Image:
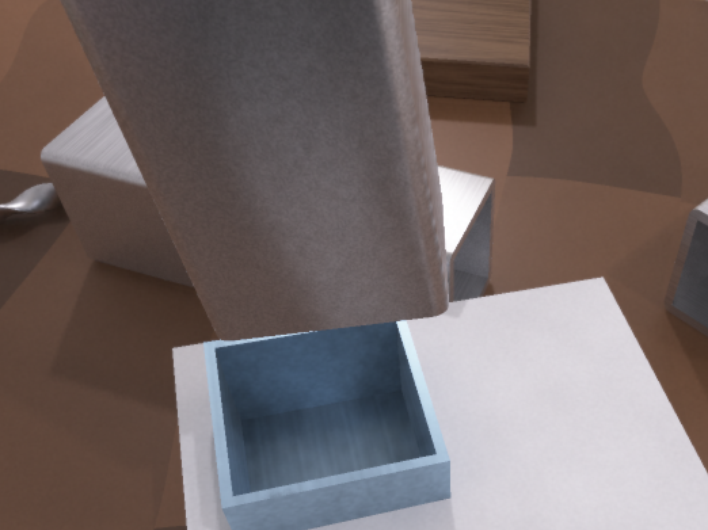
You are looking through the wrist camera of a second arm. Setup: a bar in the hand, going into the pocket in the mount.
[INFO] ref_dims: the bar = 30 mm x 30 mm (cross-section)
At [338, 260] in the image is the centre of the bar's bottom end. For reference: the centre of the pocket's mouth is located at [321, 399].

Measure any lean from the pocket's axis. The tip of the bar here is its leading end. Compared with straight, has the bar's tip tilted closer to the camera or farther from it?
Closer to the camera.
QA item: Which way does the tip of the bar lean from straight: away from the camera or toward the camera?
The tip leans 7° toward the camera.
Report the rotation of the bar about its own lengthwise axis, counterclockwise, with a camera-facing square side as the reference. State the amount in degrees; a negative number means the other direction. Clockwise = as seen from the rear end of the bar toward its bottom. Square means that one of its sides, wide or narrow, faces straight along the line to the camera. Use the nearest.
-12
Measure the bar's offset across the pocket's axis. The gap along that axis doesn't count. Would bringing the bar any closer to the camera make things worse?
No
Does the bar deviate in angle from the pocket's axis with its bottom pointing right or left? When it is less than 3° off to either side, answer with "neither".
Right
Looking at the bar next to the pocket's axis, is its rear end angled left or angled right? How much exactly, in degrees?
Left, 6°
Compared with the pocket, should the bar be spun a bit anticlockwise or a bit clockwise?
anticlockwise
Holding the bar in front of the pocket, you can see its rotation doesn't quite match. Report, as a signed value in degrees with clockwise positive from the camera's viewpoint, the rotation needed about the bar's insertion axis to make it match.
-12 degrees
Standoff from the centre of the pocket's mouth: 27.5 mm
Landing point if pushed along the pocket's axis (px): [358, 390]
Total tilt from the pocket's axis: 10°
